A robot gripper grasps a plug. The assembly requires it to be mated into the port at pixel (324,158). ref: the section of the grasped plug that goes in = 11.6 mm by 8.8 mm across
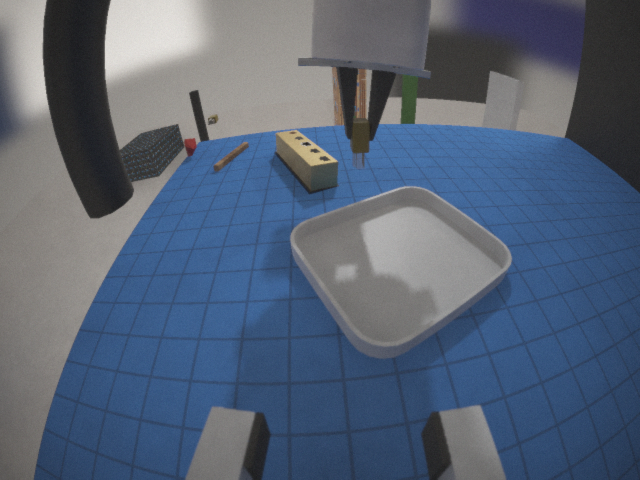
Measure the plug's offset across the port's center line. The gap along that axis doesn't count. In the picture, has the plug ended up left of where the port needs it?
No
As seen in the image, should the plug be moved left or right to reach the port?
Left
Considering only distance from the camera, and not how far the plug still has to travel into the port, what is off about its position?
It is too close to the camera
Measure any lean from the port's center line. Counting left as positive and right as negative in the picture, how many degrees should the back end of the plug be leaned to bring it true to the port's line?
-4°
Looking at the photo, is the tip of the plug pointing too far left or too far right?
It's pointing too far right.
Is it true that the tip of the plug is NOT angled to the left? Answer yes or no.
yes
